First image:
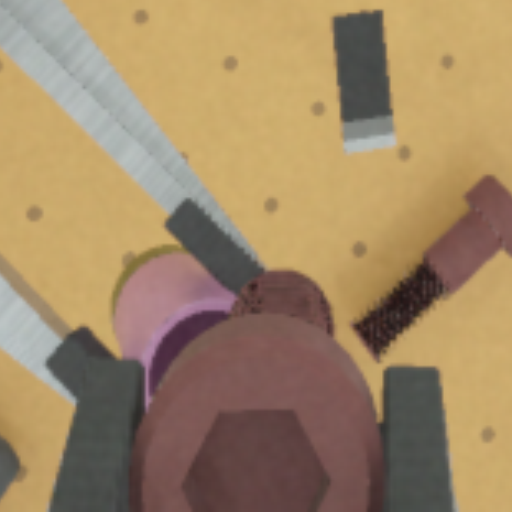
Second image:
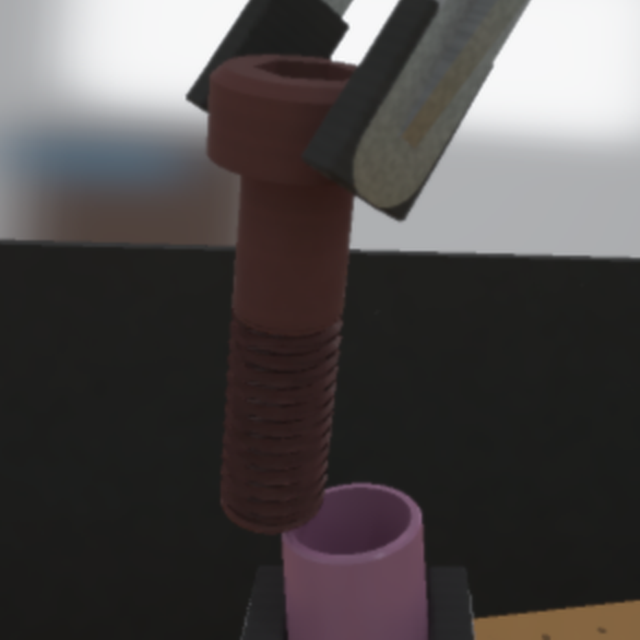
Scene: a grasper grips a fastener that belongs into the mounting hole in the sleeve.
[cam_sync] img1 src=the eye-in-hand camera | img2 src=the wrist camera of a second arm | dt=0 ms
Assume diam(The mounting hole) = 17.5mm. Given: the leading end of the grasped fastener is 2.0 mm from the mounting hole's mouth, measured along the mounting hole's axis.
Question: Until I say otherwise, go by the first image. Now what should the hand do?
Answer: Tilt the fastener's back end 15° to the right, pivoting on its tip. Move the fastener 10.7 mm to the left and 6.7 mm toward the bottom of the picture. Then slide it straight in.
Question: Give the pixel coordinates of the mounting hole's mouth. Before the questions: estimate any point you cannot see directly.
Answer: (207,375)
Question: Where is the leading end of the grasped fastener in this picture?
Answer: (281,323)
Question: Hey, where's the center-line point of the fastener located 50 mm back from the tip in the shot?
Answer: (264,431)
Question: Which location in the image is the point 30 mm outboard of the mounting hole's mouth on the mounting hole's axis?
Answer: (247,442)
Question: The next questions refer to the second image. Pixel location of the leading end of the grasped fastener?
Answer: (272,496)
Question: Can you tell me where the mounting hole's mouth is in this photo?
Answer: (351,518)
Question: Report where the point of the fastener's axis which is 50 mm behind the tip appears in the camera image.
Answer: (298,182)
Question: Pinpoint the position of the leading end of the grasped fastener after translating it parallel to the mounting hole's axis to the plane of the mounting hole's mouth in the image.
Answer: (273,509)
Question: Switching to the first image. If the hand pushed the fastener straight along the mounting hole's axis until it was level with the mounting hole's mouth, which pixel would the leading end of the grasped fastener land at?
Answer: (278,320)
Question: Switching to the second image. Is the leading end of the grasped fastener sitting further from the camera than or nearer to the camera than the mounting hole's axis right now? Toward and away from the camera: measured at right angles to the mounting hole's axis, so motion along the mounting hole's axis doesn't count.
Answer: Further
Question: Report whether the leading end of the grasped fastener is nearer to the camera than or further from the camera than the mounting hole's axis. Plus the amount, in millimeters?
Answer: Further, 5.2 mm
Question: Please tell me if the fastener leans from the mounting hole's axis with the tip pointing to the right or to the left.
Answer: Left
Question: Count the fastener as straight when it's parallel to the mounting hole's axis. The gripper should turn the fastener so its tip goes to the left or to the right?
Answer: So the tip goes to the right.
